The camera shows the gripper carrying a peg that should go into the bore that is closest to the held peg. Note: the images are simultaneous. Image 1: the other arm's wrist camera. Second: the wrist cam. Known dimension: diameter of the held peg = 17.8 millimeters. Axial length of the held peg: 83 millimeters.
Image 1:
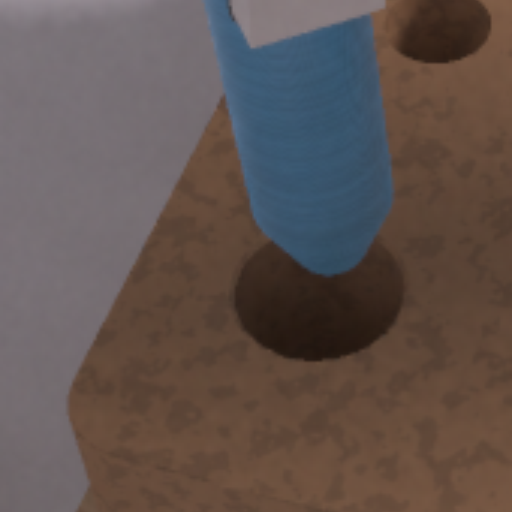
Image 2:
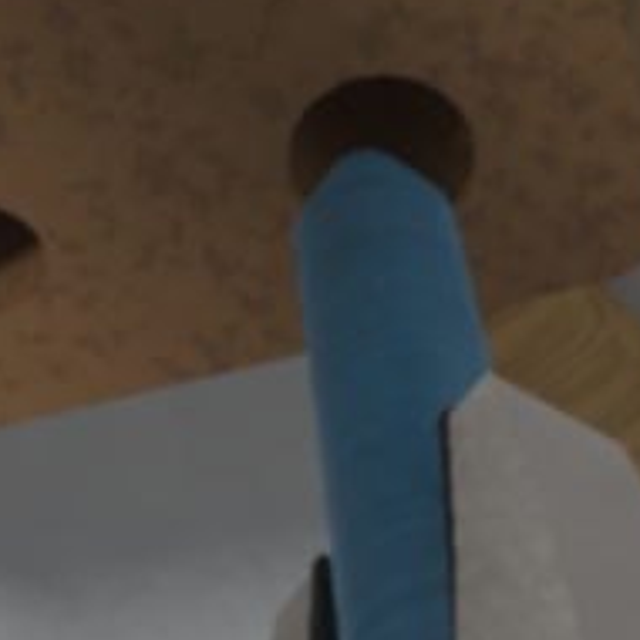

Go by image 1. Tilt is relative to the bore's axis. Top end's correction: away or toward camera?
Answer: away
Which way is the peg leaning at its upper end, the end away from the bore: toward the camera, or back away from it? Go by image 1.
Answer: Toward the camera
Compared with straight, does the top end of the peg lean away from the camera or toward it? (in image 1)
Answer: toward
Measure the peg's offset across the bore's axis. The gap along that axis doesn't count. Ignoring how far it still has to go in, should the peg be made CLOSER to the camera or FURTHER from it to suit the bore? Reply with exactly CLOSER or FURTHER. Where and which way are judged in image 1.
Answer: CLOSER
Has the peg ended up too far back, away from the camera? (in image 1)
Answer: Yes
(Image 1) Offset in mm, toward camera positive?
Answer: -0.9 mm
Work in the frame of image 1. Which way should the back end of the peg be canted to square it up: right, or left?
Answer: It should be canted right.
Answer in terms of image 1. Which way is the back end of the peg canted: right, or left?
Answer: It's canted left.
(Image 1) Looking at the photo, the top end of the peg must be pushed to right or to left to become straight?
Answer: right
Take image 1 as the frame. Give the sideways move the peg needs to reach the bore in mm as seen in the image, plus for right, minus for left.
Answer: -2.2 mm
